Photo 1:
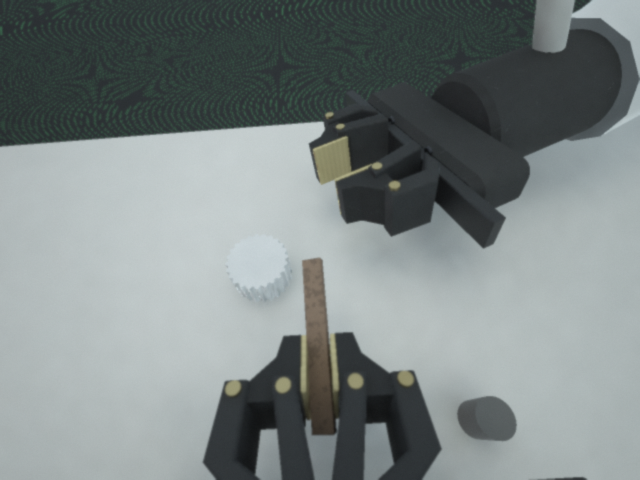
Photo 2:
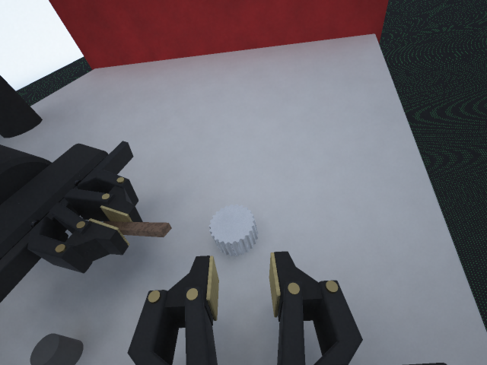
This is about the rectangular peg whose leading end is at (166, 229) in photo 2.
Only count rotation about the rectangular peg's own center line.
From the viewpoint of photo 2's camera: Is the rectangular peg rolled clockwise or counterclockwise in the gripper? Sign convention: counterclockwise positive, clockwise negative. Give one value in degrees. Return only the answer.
-15
